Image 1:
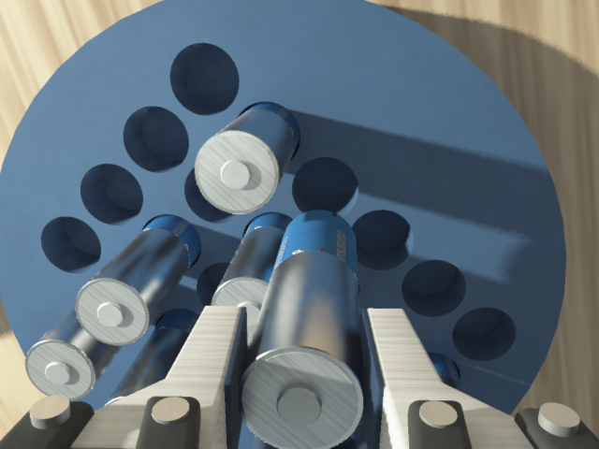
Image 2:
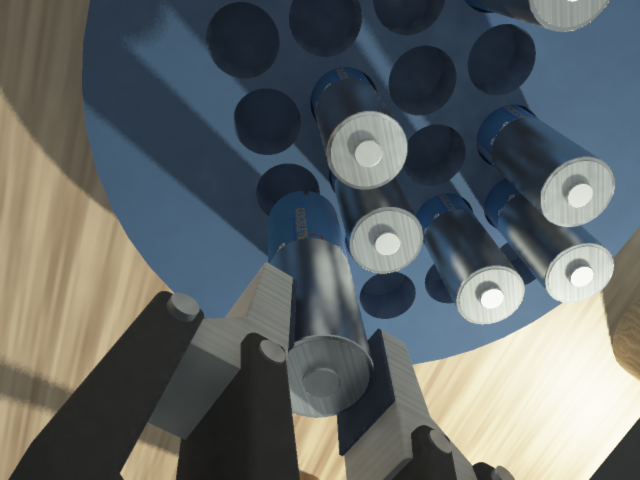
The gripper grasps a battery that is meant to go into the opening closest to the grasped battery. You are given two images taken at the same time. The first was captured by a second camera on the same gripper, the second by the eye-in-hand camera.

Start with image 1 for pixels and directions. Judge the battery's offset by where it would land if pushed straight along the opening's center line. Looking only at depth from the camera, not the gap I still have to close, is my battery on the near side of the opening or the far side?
It's on the far side.
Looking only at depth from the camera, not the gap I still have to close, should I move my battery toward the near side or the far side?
Toward the near side.
